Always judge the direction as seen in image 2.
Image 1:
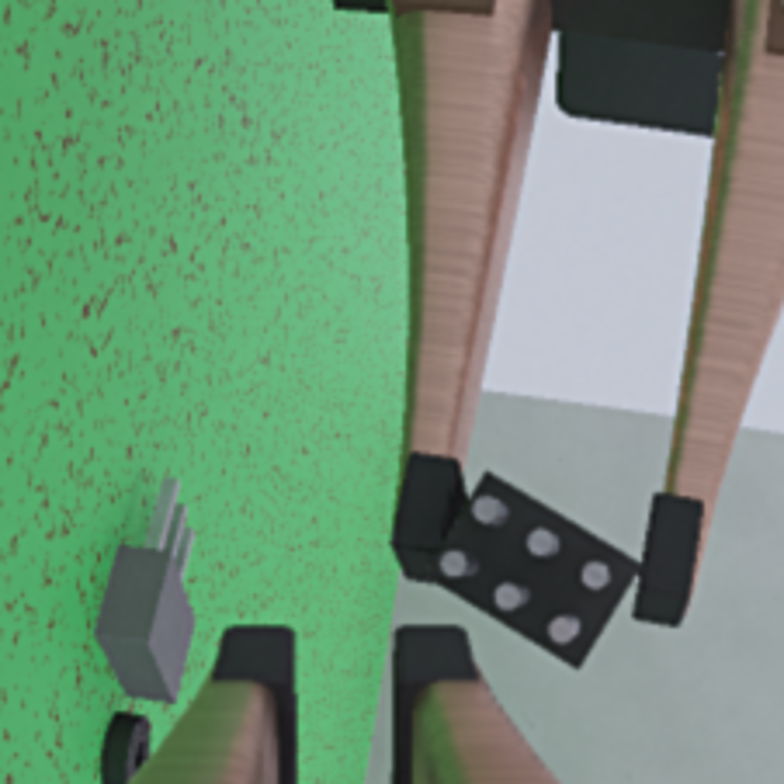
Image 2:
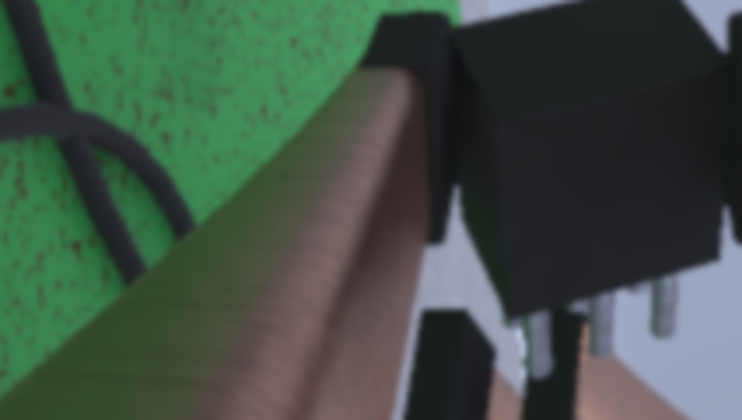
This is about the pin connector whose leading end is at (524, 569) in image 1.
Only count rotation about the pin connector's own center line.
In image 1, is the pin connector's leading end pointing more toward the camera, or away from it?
Toward
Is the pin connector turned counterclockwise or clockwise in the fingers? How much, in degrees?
Counterclockwise, 21.3°
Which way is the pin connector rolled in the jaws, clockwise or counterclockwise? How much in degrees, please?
Counterclockwise, 21.3°
